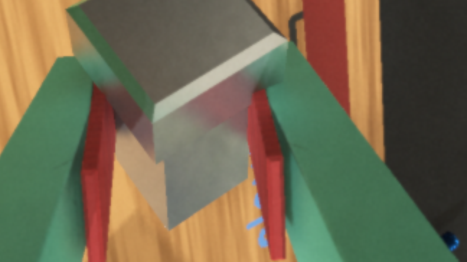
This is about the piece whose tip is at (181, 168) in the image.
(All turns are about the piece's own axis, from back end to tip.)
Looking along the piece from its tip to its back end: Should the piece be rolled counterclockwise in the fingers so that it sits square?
Yes
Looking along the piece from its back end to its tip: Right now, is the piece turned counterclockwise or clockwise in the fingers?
Counterclockwise
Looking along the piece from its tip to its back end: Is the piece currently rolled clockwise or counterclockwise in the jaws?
Clockwise
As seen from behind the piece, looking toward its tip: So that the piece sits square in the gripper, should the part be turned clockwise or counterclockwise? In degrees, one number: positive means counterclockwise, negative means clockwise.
-31
